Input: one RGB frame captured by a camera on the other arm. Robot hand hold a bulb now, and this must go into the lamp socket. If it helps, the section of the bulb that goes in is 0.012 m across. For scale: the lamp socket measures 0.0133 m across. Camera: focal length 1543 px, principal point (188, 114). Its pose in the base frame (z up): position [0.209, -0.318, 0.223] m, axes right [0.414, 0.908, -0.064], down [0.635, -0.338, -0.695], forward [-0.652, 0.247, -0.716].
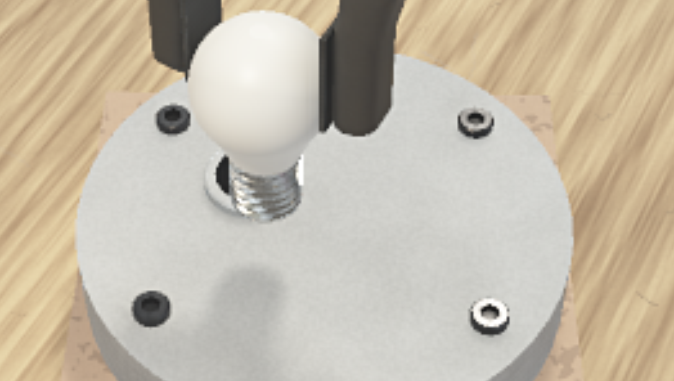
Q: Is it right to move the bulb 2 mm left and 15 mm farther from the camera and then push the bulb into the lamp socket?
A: Yes. It's already straight, so go ahead.

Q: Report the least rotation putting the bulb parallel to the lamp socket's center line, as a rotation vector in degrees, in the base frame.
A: [0, 0, 0]

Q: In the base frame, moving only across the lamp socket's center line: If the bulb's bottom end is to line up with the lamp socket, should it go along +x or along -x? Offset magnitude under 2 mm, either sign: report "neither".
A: -x

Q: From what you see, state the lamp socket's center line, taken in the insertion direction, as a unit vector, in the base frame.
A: [0.00, 0.00, -1.00]

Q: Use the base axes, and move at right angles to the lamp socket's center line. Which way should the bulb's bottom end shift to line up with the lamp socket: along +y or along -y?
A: +y

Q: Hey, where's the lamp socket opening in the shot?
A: (253, 173)

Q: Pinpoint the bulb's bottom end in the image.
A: (266, 196)

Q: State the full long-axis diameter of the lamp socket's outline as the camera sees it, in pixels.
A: 75

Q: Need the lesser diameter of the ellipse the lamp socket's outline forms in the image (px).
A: 56

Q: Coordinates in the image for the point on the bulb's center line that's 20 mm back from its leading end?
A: (263, 112)

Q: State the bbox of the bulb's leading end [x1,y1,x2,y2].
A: [231, 170, 301, 223]

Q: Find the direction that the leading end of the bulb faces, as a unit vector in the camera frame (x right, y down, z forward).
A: [0.06, 0.69, 0.72]

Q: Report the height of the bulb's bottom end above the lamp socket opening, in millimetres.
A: 11

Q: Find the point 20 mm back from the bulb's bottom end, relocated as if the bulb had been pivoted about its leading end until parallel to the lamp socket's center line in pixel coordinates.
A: (263, 111)

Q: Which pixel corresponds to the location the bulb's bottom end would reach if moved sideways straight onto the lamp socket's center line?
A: (250, 131)

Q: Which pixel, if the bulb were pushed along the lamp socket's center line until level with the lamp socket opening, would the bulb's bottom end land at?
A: (268, 238)

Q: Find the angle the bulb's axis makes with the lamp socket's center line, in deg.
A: 0
